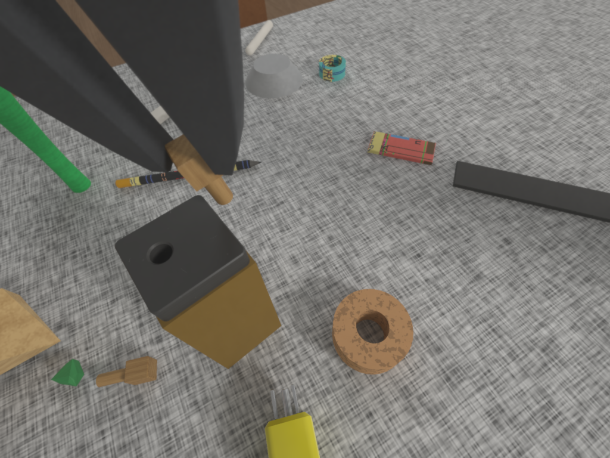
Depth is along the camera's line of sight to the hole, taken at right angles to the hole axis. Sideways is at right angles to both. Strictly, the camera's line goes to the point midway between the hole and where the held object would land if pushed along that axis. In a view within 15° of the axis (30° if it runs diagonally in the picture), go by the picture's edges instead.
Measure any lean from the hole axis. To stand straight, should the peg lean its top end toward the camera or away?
away

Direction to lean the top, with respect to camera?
Away from the camera.

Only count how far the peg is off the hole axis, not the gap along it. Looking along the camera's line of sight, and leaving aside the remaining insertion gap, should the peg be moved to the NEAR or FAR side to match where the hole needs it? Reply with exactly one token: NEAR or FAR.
NEAR

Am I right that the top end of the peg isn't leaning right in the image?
Yes

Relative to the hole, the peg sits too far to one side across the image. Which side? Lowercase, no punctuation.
right
